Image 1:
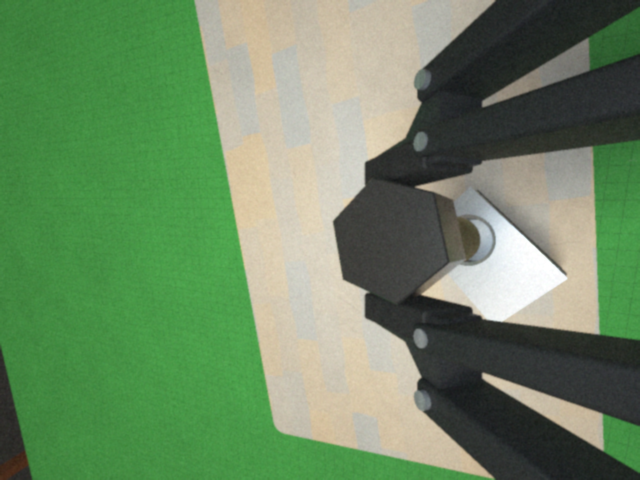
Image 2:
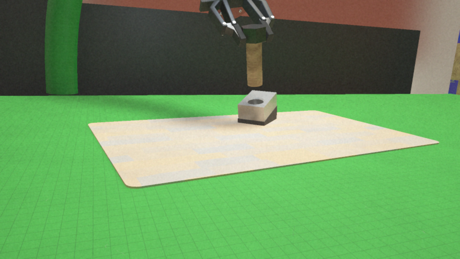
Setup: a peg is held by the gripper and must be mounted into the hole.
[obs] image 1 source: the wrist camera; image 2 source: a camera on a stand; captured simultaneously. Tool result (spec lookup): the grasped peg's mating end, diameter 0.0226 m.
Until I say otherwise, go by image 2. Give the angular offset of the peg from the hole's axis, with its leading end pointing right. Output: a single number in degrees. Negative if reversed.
0
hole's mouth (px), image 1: (467, 240)
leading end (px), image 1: (455, 239)
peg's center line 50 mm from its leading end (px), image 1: (424, 239)
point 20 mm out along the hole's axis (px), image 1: (459, 240)
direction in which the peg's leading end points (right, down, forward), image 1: [0.57, 0.00, 0.82]
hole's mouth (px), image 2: (255, 100)
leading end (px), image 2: (254, 84)
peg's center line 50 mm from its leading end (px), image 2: (254, 51)
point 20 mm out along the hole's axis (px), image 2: (255, 88)
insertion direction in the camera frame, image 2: [0.06, 0.90, 0.44]
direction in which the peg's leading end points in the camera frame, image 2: [0.06, 0.90, 0.44]
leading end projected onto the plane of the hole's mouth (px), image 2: (255, 100)
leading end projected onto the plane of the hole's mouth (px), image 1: (466, 239)
